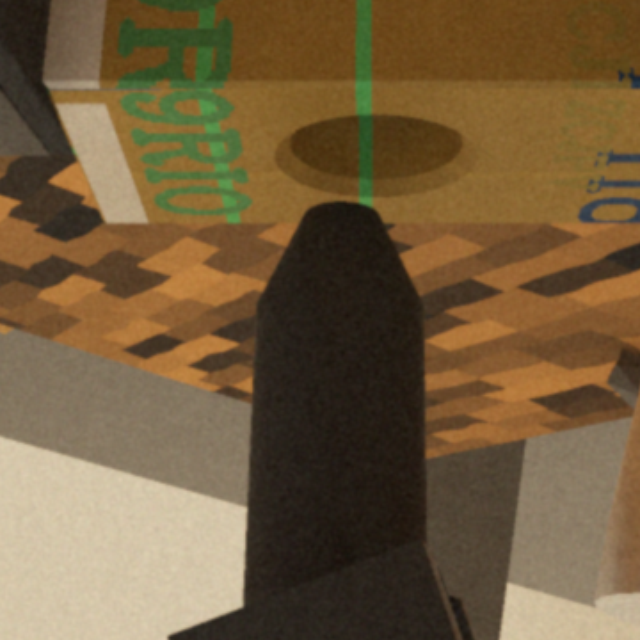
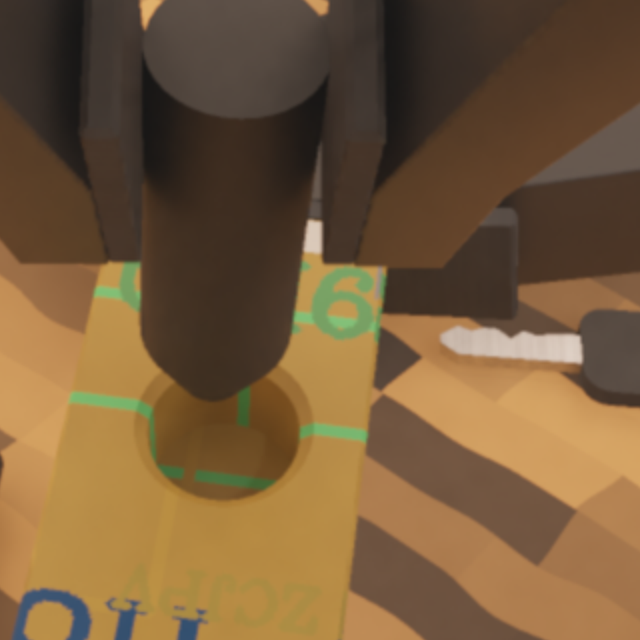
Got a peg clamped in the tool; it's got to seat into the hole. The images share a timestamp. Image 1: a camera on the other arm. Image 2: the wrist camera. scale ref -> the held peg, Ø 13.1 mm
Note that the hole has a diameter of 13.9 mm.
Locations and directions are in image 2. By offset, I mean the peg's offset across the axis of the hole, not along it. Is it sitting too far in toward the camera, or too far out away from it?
Too far out away from it
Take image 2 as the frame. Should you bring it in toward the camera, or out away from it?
In toward the camera
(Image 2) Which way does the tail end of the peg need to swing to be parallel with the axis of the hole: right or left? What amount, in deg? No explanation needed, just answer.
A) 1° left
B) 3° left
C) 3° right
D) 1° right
B
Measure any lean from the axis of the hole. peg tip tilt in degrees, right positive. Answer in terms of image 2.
-3
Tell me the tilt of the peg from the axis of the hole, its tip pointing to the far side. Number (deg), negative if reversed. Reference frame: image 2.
0
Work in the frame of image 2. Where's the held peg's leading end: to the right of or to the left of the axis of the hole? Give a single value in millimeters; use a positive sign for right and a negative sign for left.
-1
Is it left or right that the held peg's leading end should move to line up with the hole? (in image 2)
Right
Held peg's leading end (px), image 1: [341, 217]
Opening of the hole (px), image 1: [375, 158]
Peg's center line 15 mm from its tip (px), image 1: [338, 399]
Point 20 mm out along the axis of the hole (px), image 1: [375, 403]
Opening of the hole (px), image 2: [224, 425]
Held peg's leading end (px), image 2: [212, 371]
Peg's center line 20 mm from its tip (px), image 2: [222, 242]
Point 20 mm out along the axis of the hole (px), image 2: [224, 303]
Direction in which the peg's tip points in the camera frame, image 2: [-0.07, 0.59, 0.80]
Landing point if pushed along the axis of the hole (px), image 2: [212, 397]
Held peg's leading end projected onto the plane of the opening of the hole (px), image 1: [342, 165]
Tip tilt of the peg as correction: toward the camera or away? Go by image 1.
As correction, the tip should be tilted 2° toward the camera.
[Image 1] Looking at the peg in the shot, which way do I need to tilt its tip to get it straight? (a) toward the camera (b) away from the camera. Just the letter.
a
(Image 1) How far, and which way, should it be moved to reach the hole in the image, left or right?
3 mm right
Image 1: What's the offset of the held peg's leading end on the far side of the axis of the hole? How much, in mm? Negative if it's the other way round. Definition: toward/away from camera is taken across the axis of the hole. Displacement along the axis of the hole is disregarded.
+2
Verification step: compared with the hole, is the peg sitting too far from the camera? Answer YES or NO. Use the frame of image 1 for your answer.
YES
